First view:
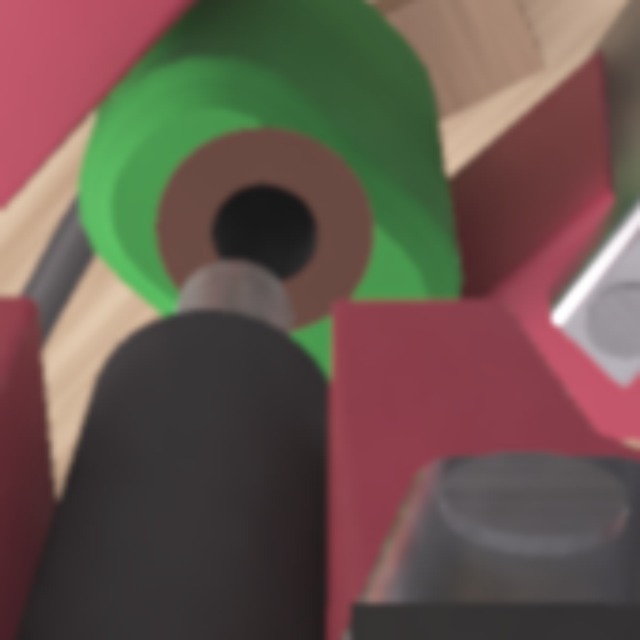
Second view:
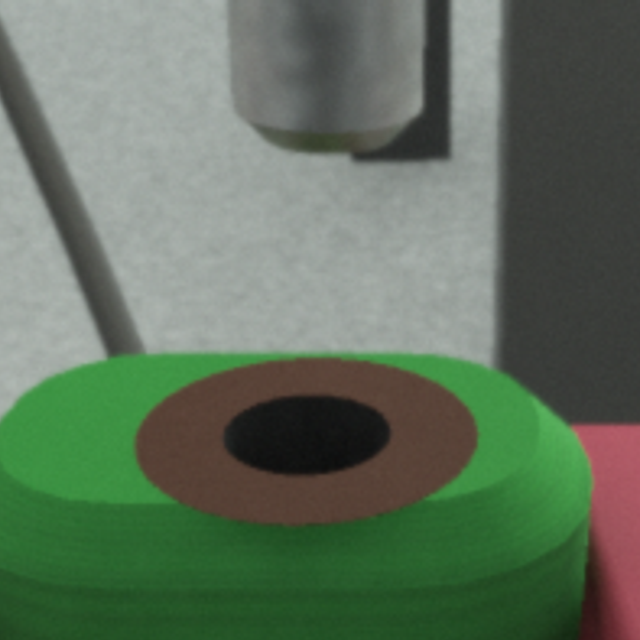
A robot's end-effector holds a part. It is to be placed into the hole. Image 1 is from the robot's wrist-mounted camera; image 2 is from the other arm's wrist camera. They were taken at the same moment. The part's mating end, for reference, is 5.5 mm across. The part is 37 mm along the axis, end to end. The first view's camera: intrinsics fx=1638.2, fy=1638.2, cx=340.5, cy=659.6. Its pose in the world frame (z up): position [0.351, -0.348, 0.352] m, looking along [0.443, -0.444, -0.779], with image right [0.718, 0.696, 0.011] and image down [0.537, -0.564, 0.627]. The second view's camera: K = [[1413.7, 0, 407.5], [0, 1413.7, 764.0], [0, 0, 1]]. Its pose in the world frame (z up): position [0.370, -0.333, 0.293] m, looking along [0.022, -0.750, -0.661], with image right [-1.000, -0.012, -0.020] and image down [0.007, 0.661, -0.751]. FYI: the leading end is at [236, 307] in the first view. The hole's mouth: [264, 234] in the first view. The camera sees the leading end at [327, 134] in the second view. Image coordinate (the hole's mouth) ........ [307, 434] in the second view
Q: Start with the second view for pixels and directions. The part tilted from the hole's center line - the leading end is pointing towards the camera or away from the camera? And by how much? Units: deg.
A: 1.3° towards

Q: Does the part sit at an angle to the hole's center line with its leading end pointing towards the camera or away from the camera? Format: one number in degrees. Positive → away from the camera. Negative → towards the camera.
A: -1.3

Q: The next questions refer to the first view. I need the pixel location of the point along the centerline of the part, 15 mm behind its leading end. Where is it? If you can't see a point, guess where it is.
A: [205, 474]

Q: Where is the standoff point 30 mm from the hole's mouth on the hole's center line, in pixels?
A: [237, 561]

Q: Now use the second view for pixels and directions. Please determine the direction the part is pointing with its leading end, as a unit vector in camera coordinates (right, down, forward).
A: [-0.02, 0.77, 0.64]

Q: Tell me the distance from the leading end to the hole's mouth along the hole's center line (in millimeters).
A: 9.6

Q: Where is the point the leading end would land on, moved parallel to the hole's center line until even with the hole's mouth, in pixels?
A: [340, 430]

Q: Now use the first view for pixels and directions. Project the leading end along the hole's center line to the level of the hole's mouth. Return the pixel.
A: [245, 224]

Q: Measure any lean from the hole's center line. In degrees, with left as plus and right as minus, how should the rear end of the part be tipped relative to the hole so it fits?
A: -2.0°

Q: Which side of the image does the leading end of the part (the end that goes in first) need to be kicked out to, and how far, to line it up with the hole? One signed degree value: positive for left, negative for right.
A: 2.0°

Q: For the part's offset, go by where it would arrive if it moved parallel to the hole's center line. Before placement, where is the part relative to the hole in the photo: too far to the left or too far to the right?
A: It's too far to the left.

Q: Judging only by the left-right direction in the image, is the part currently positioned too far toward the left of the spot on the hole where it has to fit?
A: Yes
